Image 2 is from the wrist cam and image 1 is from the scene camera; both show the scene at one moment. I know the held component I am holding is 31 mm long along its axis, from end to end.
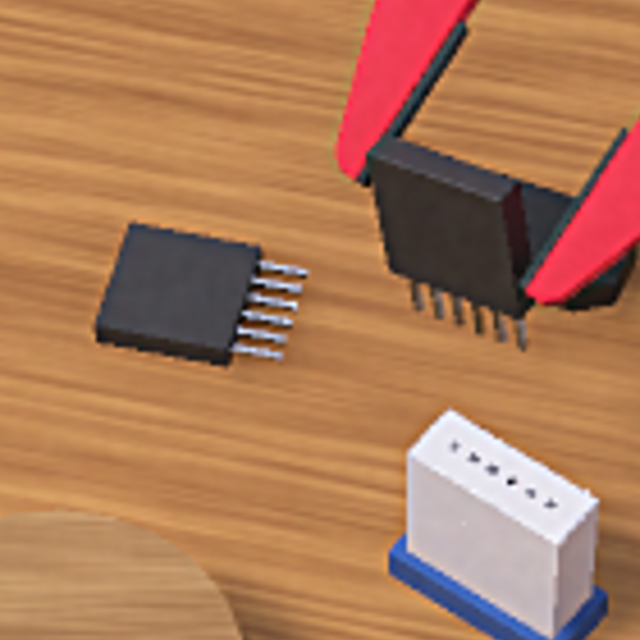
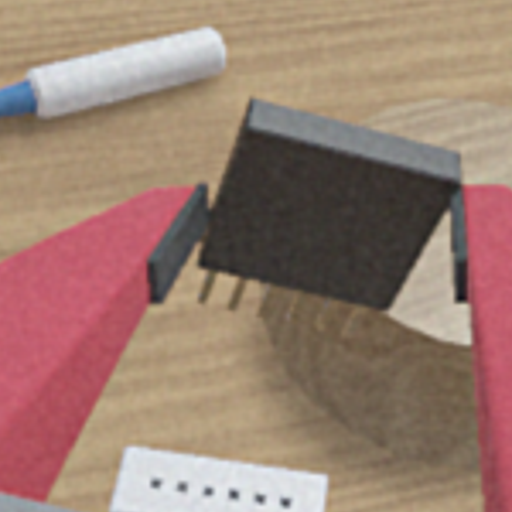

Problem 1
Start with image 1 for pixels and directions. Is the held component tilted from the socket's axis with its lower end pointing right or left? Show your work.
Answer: Lower end at (471, 328)
30 mm back along its center line: (441, 168)
If it were straight, that would be at (476, 184)
The difference has a component of 35.4 px left
At about 7.54 px/mm, that's 35.4 / 7.54 = 4.7 mm
Its top leans asin(4.7 / 30) = 9° that way, so its lower end points right
So: right

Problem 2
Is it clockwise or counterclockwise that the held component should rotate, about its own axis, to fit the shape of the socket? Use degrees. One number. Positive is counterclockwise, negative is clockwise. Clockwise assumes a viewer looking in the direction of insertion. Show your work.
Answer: Across its lower end, its midline runs from (416, 307) to (526, 349)
Matched to the socket, that would run from (418, 305) to (524, 352)
So it's rolled about 3° counterclockwise
So: -3

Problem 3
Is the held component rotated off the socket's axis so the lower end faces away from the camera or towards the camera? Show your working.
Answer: Lower end at (471, 328)
30 mm back along its center line: (441, 168)
If it were straight, that would be at (476, 184)
The difference has a component of 17.6 px away from the camera
At about 5.82 px/mm, that's 17.6 / 5.82 = 3.0 mm
Its top leans asin(3.0 / 30) = 6° that way, so its lower end points towards the camera
So: towards

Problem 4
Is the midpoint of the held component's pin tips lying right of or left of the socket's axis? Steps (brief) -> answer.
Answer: Lower end at (471, 328), socket at (503, 474)
Gap along the axis ≈ 34.8 mm
Pushed straight in, it lands at (465, 478)
Its miss has a component of 37.7 px left
Scale that way ≈ 6.76 px/mm
Offset = 37.7 / 6.76 = 5.6 mm
So: left

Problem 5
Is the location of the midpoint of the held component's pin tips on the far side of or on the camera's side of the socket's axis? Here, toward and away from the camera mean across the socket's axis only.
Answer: camera's side

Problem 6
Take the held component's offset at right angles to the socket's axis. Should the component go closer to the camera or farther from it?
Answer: Farther
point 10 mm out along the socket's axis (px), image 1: (505, 433)
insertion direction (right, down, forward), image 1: [0.01, 0.48, 0.88]
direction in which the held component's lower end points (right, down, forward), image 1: [0.16, 0.57, 0.81]
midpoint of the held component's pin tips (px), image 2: (275, 317)
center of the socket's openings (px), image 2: (220, 492)
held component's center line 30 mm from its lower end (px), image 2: (356, 142)
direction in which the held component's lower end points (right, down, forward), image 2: [-0.31, 0.62, 0.72]
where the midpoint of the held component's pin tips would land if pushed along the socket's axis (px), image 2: (255, 472)
